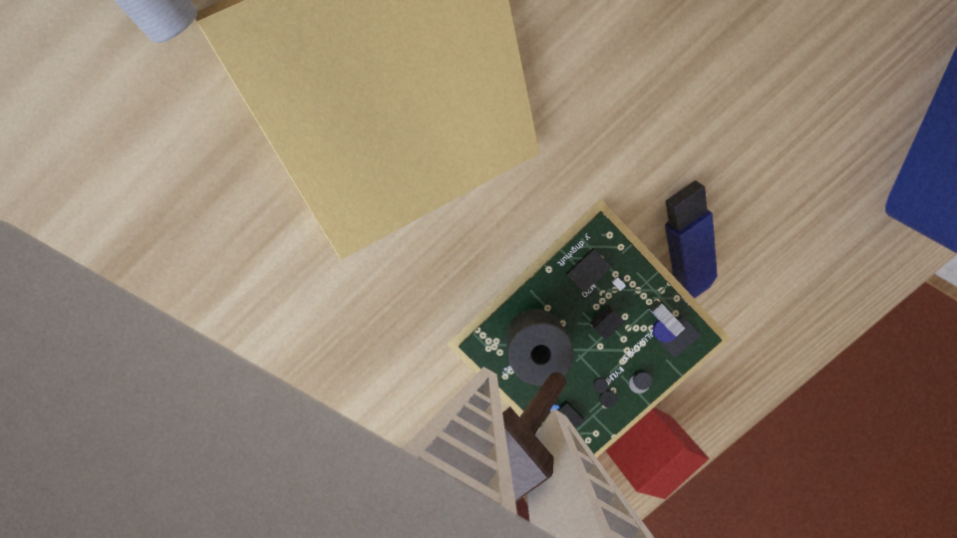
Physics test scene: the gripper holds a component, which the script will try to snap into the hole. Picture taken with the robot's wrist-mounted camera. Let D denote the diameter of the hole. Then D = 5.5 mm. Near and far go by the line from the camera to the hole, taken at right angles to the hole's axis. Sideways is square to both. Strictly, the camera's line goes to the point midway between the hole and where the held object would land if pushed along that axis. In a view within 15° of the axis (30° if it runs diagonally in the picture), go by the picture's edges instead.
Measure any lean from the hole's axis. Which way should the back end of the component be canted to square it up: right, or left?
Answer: It should be canted right.

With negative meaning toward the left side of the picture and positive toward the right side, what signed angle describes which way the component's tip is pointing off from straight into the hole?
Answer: +19°

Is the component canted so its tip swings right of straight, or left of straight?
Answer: Right

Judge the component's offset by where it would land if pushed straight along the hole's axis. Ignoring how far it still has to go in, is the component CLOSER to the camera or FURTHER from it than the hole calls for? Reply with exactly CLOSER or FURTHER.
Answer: FURTHER

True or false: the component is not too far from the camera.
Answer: False

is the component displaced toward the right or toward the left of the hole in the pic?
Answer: toward the right

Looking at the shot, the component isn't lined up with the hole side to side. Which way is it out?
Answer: Right

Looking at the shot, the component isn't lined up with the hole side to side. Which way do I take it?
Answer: Left
